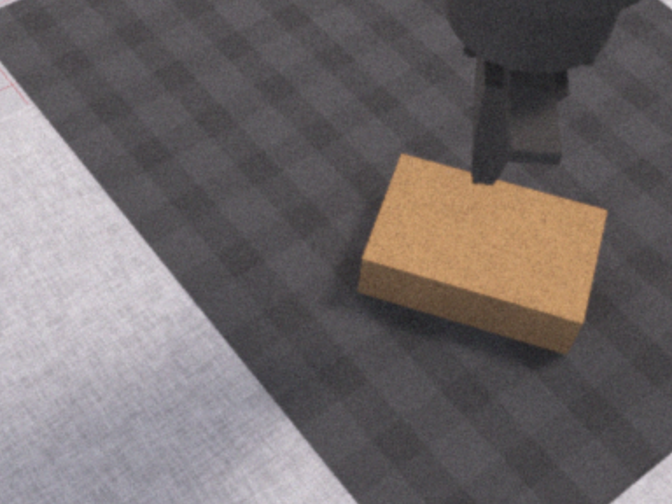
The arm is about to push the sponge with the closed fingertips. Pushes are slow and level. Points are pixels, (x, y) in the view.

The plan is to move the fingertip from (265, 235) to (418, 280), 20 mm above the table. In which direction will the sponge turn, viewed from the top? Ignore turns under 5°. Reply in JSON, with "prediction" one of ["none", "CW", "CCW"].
{"prediction": "CCW"}
